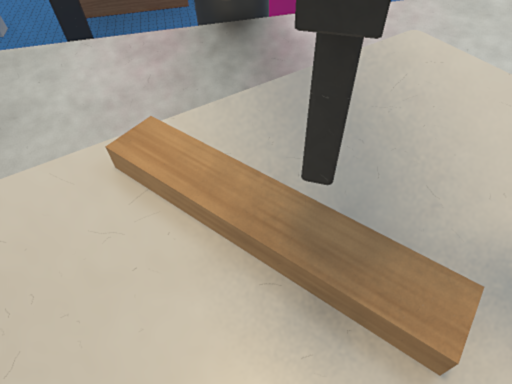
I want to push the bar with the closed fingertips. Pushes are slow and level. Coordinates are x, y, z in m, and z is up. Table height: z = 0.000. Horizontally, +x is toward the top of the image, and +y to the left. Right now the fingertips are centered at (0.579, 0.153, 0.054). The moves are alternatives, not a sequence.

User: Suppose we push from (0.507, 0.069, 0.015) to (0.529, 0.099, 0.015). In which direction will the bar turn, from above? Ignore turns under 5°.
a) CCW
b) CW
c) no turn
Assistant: c

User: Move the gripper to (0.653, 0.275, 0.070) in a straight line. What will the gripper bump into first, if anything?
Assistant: Nothing

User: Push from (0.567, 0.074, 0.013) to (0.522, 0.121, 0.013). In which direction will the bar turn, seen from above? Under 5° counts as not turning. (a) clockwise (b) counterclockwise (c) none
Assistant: a

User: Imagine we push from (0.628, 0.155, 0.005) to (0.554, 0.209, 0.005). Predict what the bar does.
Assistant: It slides, and turns counterclockwise by about 30° (seen from above).

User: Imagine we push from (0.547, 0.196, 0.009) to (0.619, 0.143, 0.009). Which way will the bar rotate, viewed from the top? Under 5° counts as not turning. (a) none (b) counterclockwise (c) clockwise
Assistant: b
